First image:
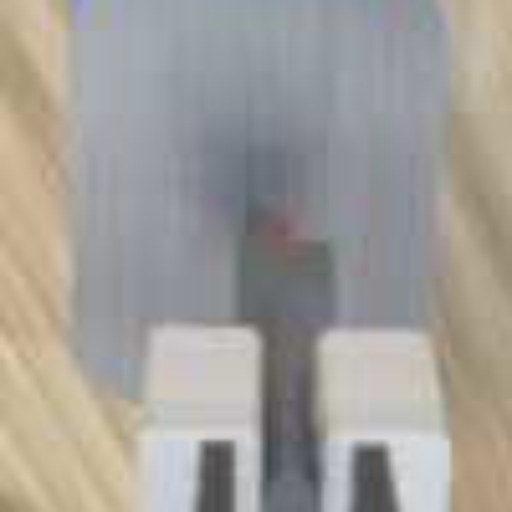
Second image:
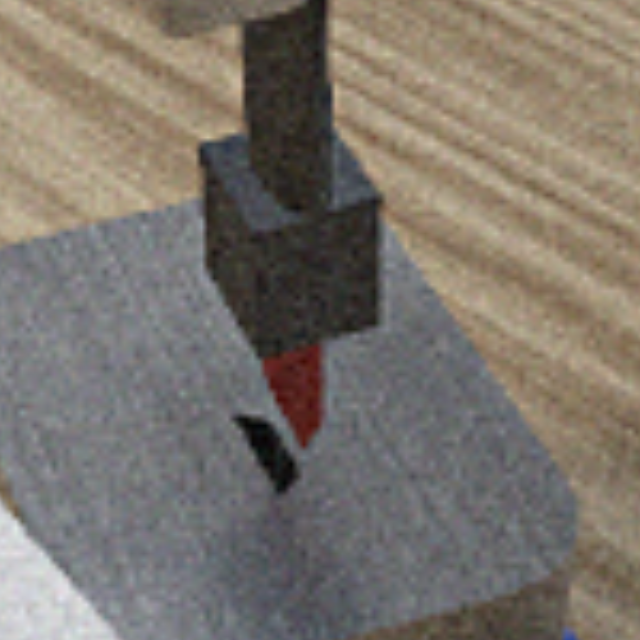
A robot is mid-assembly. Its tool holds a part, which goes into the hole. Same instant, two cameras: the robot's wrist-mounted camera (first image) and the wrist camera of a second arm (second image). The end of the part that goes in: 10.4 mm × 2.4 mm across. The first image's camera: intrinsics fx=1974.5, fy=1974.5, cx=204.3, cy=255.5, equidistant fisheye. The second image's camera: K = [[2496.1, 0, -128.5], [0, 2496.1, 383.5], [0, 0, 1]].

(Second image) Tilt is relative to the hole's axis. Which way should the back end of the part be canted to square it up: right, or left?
It should be canted right.
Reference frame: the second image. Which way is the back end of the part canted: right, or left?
It's canted left.
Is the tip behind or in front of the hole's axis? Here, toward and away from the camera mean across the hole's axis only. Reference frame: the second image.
behind
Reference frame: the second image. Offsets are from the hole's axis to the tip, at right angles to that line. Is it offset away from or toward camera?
Away
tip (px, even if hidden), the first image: [280, 243]
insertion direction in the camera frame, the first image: [-0.03, -0.36, 0.93]
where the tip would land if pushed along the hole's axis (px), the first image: [279, 237]
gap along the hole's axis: 0.23 cm
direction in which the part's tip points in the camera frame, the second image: [0.14, 0.72, 0.68]
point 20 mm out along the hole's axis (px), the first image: [267, 302]
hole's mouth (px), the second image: [271, 449]
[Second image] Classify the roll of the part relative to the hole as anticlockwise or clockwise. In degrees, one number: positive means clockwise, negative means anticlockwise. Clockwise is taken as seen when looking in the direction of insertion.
0
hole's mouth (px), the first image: [258, 241]
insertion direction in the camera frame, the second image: [0.09, 0.75, 0.66]
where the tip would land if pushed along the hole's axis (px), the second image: [295, 438]
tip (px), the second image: [296, 419]
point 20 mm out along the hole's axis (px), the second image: [273, 275]
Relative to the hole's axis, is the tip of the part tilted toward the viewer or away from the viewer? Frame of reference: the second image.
away
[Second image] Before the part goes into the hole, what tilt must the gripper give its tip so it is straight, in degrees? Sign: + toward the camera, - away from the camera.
+2°
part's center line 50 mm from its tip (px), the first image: [286, 426]
